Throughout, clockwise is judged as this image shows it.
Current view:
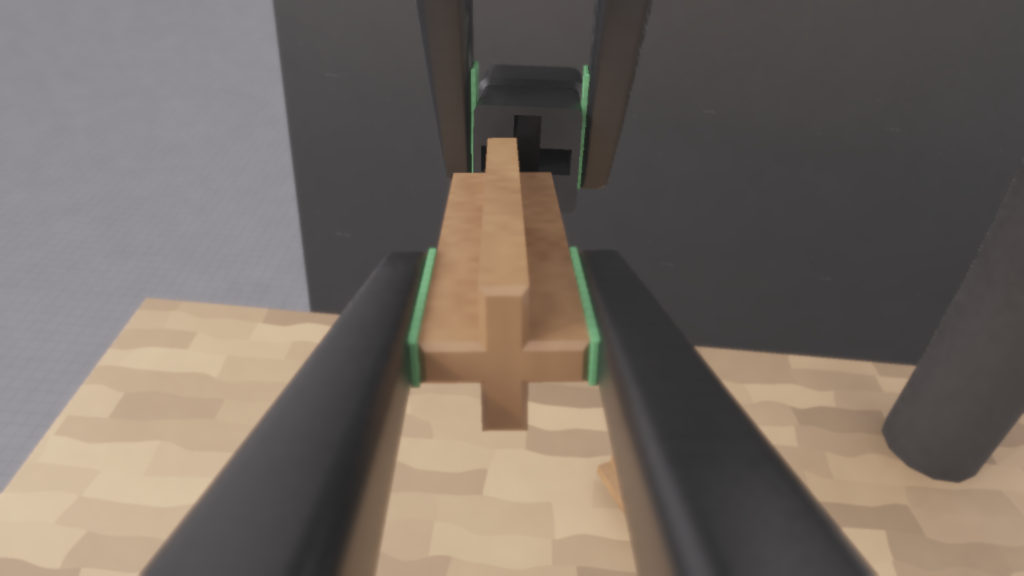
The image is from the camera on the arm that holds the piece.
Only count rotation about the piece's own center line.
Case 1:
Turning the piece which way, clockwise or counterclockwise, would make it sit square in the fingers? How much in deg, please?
0.0°
